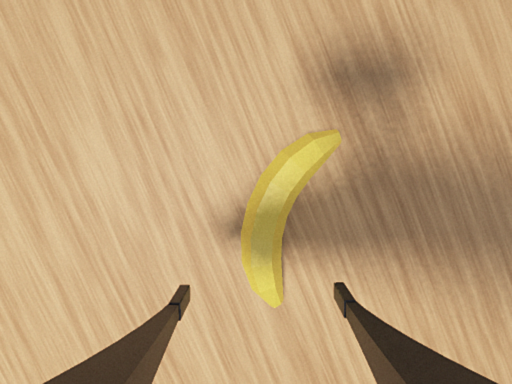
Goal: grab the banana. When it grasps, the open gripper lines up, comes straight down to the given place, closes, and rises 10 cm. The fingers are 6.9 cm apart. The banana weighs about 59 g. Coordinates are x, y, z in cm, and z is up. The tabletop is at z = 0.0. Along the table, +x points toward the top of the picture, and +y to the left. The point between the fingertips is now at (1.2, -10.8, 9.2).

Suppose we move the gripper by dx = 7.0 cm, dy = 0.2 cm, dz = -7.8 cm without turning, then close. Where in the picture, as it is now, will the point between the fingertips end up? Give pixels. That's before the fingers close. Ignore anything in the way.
(258, 149)

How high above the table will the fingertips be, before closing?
1.4 cm

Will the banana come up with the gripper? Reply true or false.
false

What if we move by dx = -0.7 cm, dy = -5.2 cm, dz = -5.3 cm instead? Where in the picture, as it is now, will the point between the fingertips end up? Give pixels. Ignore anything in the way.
(343, 270)

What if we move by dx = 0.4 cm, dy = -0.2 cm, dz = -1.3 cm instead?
(264, 273)
